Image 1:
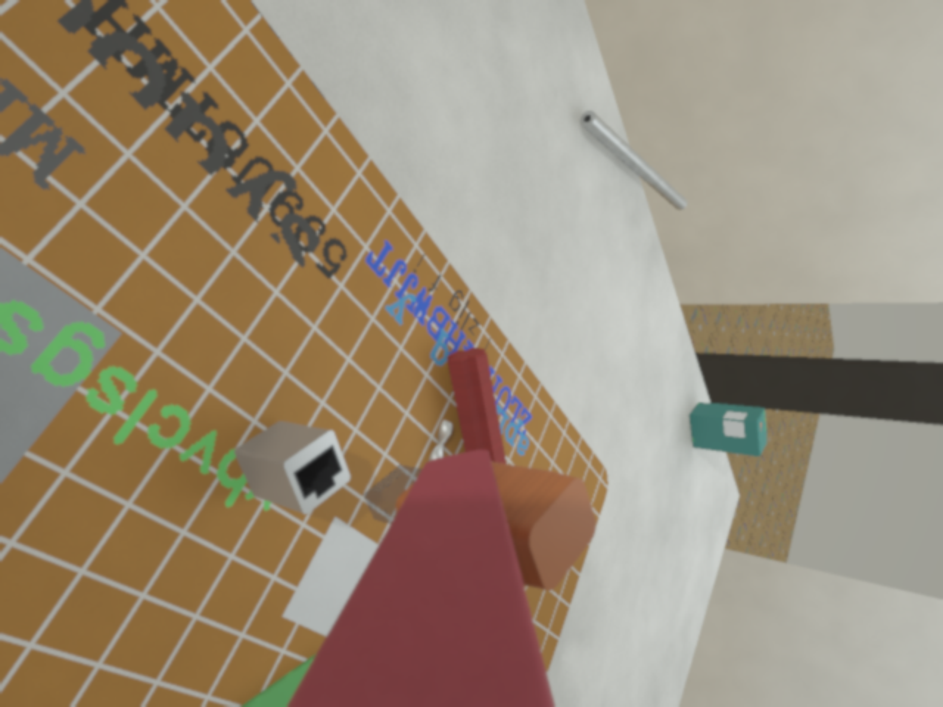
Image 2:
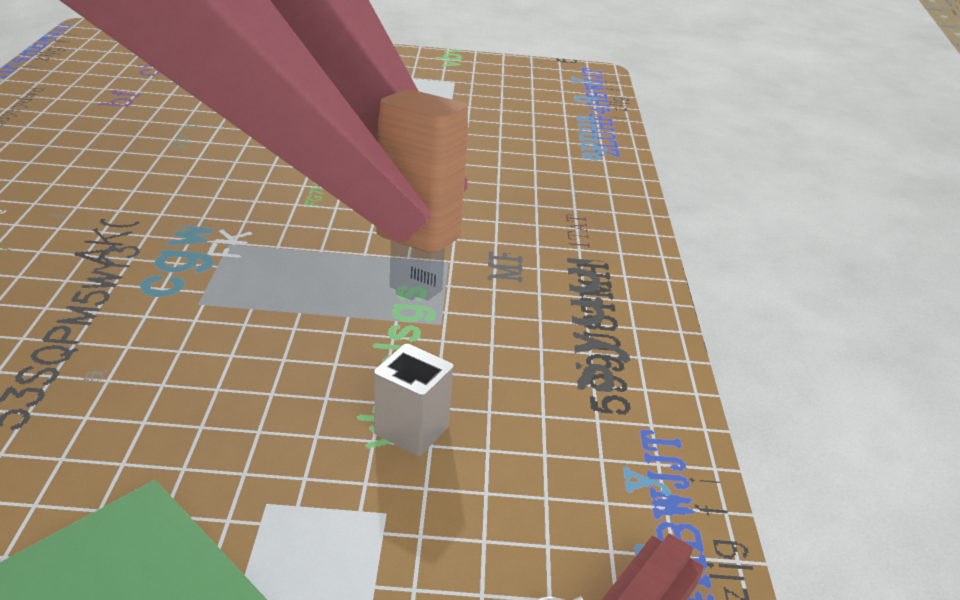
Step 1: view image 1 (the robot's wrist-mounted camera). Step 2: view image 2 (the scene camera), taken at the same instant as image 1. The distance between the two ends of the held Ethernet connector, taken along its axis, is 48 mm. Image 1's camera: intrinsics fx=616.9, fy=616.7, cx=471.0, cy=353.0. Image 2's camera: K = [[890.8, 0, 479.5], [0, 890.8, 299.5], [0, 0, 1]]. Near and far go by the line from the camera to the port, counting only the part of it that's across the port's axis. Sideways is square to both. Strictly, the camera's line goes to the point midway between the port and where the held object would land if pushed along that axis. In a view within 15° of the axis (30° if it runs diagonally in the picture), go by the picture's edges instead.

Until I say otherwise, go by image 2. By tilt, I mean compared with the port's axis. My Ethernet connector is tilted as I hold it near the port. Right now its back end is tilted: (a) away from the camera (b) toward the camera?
a
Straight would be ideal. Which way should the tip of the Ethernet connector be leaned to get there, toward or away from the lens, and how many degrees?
Away from the lens, 5°
